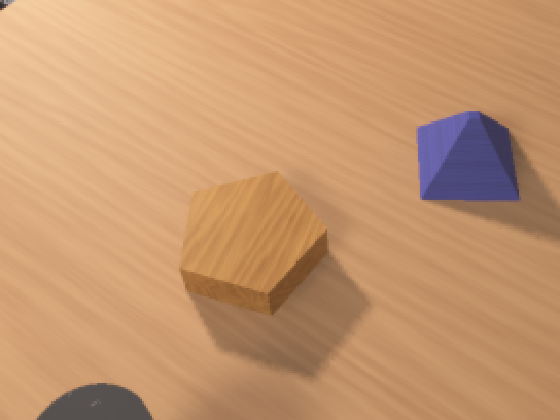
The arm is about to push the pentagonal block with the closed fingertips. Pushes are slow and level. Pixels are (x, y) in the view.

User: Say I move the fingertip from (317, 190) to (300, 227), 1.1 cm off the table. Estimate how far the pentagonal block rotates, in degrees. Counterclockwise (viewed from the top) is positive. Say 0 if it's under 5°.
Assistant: -18
